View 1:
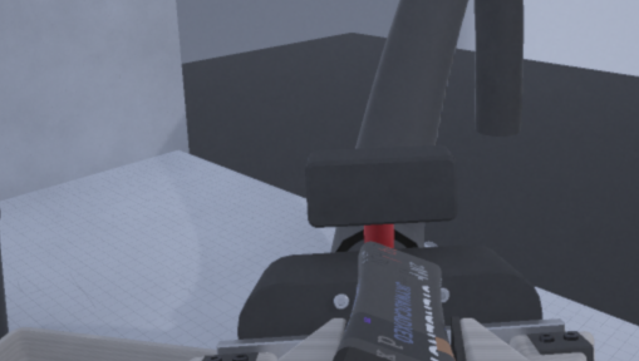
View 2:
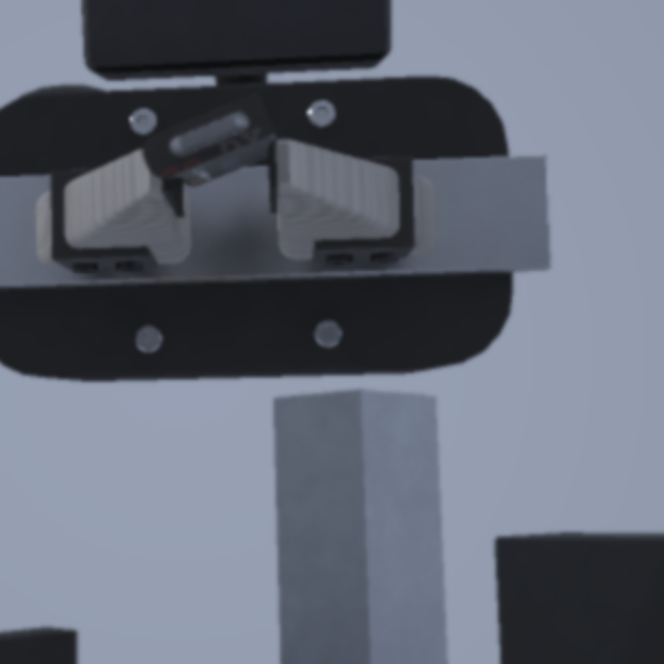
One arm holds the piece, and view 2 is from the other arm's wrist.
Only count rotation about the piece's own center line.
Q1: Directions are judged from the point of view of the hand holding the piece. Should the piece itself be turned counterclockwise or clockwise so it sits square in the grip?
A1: Counterclockwise
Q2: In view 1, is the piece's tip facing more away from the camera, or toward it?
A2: Away
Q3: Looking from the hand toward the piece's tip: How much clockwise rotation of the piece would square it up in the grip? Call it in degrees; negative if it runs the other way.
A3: -20
